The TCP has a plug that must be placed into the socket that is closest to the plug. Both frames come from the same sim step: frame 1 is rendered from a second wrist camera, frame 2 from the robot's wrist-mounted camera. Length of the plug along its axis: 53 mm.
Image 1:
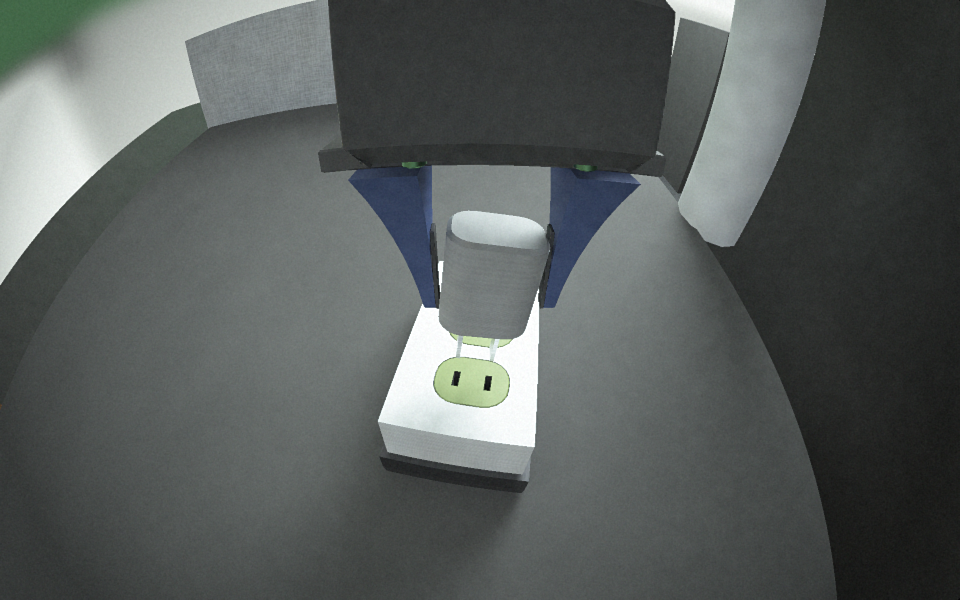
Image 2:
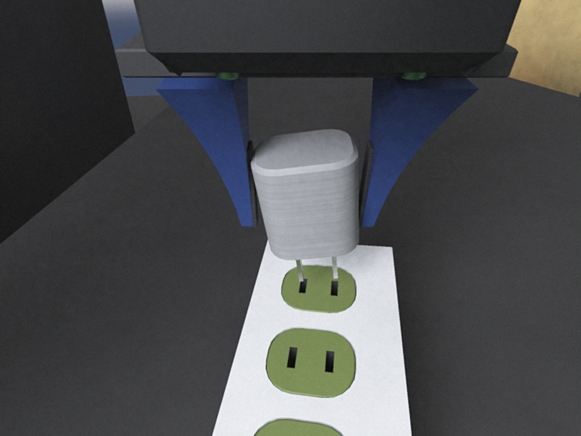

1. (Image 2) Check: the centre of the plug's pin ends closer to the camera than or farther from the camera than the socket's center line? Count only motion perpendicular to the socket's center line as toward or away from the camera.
Closer
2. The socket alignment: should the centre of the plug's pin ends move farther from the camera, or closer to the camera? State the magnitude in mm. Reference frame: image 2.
Farther, 3.7 mm
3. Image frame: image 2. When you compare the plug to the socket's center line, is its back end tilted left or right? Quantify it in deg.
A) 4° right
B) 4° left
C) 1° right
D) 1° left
B
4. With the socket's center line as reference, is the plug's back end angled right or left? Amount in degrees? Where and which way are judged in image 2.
Left, 4°
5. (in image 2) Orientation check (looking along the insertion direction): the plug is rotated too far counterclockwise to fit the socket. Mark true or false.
True
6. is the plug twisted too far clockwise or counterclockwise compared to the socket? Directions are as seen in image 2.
counterclockwise
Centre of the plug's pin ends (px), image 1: [474, 353]
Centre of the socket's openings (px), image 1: [471, 380]
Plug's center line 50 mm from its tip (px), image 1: [497, 238]
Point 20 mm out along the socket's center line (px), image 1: [474, 346]
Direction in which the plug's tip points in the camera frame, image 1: [-0.13, 0.77, 0.63]
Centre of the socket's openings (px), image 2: [318, 286]
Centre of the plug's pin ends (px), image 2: [318, 274]
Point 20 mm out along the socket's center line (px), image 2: [318, 251]
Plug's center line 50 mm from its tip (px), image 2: [304, 158]
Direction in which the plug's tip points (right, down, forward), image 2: [0.13, 0.76, 0.63]
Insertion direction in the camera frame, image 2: [0.05, 0.77, 0.64]
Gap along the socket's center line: 12.0 mm
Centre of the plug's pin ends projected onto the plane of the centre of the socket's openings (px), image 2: [318, 294]
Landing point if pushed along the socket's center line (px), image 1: [473, 373]
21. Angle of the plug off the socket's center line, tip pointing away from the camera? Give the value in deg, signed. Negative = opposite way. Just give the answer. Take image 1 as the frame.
0
